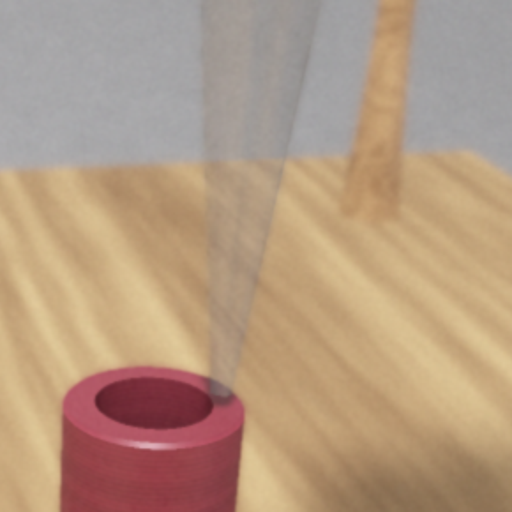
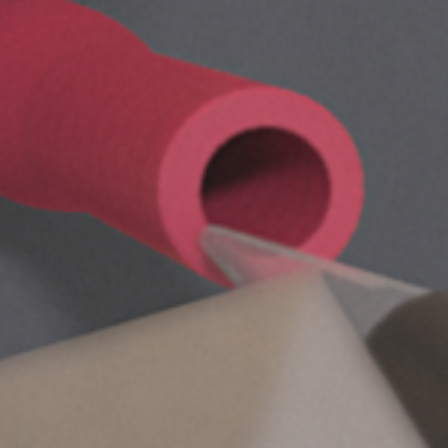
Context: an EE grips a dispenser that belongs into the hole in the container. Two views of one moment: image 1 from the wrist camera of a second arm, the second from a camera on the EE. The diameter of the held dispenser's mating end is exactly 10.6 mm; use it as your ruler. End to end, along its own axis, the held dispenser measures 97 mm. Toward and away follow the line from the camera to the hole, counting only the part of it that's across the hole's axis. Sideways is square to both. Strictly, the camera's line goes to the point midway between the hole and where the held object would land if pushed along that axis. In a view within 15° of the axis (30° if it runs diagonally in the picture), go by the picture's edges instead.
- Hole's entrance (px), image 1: (153, 402)
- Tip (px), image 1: (220, 391)
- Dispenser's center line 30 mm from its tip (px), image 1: (254, 62)
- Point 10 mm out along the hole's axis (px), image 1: (160, 303)
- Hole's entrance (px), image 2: (267, 191)
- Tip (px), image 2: (211, 238)
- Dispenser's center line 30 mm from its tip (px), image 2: (379, 343)
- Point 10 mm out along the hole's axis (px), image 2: (315, 211)
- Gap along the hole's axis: 1 mm
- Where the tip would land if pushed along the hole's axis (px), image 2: (205, 235)
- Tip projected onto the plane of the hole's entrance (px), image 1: (219, 405)

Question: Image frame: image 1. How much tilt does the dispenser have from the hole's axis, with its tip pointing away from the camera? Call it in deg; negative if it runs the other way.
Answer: -4

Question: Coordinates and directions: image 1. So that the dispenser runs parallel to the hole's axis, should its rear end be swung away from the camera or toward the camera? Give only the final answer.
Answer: Toward
